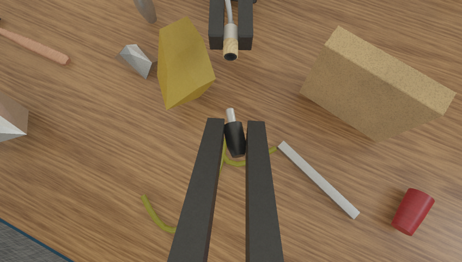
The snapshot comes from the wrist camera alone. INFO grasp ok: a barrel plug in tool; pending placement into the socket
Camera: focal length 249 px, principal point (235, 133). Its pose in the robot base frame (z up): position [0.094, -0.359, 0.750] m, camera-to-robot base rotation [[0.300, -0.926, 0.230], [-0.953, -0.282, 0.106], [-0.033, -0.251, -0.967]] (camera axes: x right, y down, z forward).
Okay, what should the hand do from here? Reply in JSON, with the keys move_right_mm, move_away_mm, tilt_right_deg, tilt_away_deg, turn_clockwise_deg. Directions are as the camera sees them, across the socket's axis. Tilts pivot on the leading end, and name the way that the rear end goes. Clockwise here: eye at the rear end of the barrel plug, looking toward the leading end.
{"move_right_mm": 0.2, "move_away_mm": 3.1, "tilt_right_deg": -11, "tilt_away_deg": 0, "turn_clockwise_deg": 0}
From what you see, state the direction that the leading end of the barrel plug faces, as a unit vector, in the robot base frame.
[0.88, 0.47, -0.04]
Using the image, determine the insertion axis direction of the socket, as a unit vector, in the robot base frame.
[0.95, 0.29, -0.06]
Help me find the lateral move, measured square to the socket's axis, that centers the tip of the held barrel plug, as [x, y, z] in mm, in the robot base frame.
[-0.2, 0.0, -3.1]
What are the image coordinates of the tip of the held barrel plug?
(229, 108)
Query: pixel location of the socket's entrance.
(230, 56)
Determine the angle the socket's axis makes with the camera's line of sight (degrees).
55°
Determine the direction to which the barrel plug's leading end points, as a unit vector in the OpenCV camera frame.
[-0.18, -0.94, 0.29]
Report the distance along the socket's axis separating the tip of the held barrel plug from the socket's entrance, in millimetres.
40.7 mm
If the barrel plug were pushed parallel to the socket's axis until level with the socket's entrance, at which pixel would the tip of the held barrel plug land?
(230, 54)
